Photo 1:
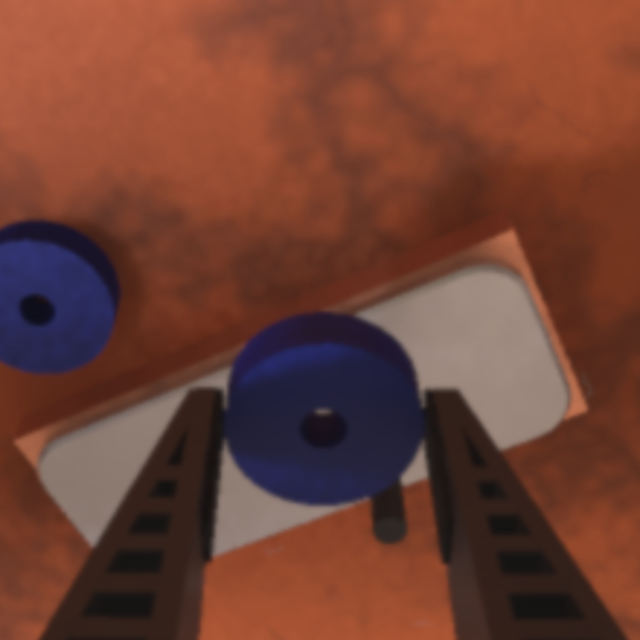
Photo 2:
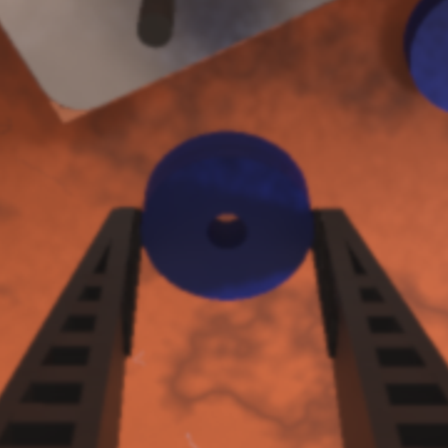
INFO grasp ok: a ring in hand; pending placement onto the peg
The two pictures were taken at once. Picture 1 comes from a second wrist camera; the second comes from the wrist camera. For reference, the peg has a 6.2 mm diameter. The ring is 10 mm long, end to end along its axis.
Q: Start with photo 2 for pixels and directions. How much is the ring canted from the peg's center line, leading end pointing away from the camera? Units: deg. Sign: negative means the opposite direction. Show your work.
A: If it were straight, the ring would be seen about 32° from end-on
It's seen about 32° from end-on
Its tail end leans 32 - 32 = 0°
=> 0
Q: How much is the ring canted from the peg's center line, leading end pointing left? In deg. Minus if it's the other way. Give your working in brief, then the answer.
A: Leading end at (226, 203)
10 mm back along its center line: (227, 233)
If it were straight, that would be at (227, 233)
The difference has a component of 0.0 px right
At about 5.7 px/mm, that's 0.0 / 5.7 = 0.0 mm
Its tail end leans asin(0.0 / 10) = 0° that way
=> 0
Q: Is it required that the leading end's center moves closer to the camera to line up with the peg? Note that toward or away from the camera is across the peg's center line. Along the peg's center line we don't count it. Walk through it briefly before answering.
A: Photo 2: leading end at (226, 203), peg at (154, 30)
Photo 1: leading end at (322, 394), peg at (390, 531)
Let g be the gap along the axis, d the offset away from photo 2's camera, and s the offset to the right in photo 2
s ≈ 13.6 mm
In photo 2 it looks 29.1 mm out along the axis: 0.37 g + 0.92 d - 0.1 s = 29.1
In photo 1 it looks -22.4 mm out along the axis: 0.66 g - 0.74 d - 0.12 s = -22.4
Solving: g = 3.9 mm, d = 31.5 mm
=> yes
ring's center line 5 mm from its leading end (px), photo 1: (323, 412)
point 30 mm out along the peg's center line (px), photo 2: (144, 110)
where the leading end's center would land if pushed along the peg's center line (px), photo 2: (226, 192)
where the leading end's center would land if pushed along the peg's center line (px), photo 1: (322, 380)
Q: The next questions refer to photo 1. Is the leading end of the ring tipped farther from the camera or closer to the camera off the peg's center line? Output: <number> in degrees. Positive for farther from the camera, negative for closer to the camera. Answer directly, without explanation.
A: 0
